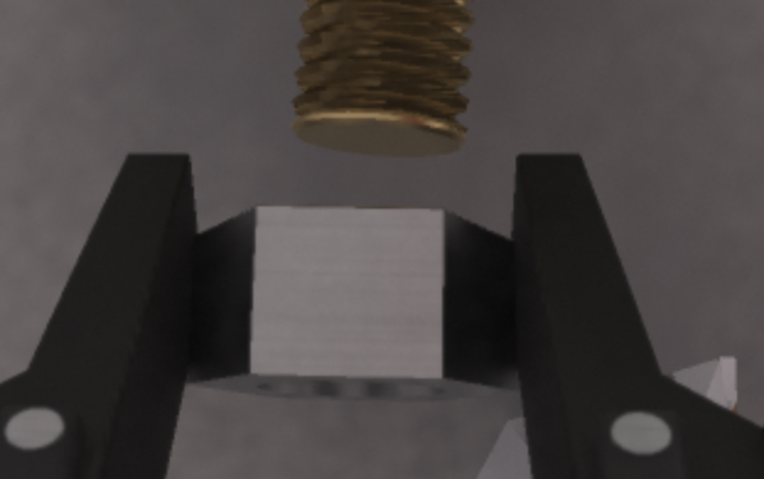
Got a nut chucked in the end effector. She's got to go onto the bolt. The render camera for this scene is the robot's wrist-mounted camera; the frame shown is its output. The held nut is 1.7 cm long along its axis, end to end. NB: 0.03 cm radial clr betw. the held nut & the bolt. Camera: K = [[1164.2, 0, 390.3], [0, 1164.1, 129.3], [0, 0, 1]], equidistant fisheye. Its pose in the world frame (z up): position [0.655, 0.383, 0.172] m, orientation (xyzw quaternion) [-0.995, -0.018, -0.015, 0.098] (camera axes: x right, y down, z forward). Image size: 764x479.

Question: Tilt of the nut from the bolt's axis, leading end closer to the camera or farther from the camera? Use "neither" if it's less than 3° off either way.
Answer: farther
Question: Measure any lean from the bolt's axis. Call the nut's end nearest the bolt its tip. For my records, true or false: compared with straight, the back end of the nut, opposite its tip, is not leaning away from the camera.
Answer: True
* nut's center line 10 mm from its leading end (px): [352, 327]
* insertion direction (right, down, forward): [0.07, -0.98, 0.20]
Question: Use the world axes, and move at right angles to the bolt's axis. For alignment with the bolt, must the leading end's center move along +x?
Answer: yes
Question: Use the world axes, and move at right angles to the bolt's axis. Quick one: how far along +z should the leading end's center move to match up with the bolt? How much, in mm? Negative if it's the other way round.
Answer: +5.1
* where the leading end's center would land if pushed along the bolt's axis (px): [362, 148]
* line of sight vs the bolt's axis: 79°
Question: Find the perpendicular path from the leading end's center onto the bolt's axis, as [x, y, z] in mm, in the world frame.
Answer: [1.7, -0.1, 5.1]
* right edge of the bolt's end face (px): [460, 147]
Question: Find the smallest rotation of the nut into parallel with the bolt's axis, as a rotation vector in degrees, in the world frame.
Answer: [6, 0, -3]
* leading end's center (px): [354, 238]
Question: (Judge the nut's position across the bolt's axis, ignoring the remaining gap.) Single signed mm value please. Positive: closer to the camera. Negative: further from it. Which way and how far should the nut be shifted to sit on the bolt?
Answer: 5.1
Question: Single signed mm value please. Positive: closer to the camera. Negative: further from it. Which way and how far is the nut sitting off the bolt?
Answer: -5.1
